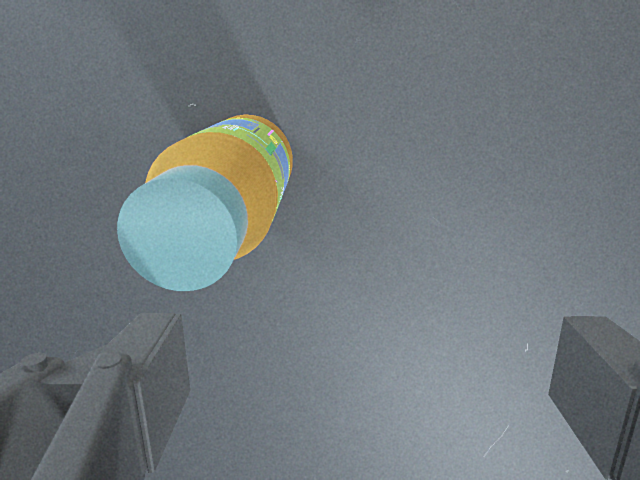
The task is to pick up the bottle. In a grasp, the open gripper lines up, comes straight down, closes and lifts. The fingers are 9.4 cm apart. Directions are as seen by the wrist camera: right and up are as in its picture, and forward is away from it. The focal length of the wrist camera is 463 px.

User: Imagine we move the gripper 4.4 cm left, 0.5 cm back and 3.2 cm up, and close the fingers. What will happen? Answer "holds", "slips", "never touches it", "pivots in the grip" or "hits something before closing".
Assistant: holds

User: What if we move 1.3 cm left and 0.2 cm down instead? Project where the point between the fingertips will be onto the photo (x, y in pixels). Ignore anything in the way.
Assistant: (317, 360)

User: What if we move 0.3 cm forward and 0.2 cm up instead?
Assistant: (367, 345)

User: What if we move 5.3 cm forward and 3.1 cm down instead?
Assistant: (353, 402)

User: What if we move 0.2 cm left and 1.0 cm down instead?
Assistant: (359, 393)
